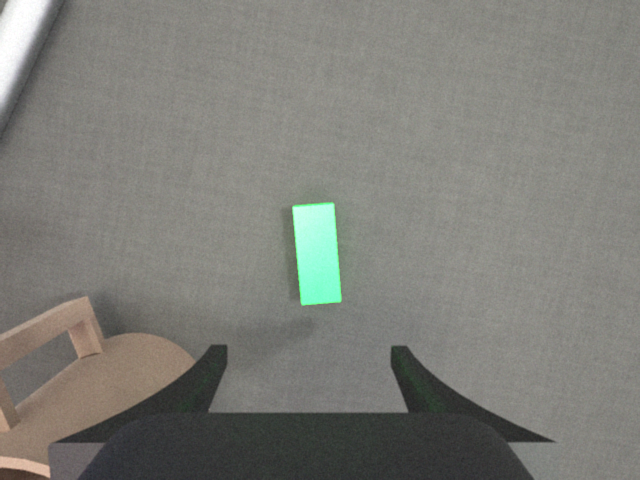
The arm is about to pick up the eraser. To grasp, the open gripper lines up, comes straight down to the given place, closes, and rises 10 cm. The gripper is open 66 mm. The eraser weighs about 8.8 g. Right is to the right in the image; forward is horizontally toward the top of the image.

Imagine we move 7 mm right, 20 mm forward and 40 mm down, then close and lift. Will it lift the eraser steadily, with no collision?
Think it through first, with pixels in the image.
Open fingertips: [256, 281] and [390, 283]
Their height above the table: 18 mm
Way in: clear.
Between the pads: nothing. They close 7 mm short of it.
Answer: No.

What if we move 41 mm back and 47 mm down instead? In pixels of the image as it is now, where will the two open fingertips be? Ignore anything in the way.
[247, 391] and [372, 391]

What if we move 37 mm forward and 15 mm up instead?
[215, 272] and [401, 274]
